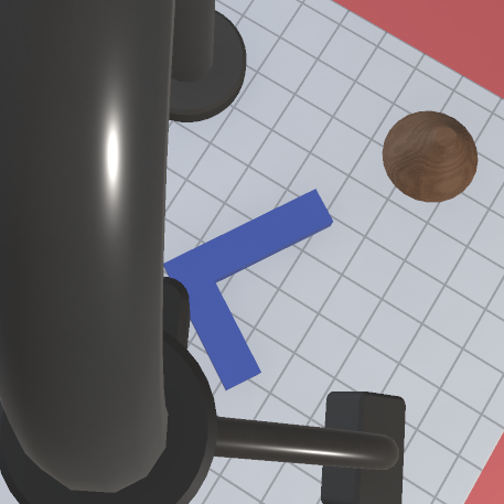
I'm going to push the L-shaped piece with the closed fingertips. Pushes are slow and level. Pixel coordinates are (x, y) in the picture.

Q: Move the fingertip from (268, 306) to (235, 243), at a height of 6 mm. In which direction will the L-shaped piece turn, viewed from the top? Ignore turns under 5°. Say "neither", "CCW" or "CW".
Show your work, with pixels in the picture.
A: In the picture, it goes mostly up.
The center of mass is at (237, 277).
The push's line passes right of the center of mass.
Pushing up, right of the center of mass, turns it counterclockwise.
Answer: CCW
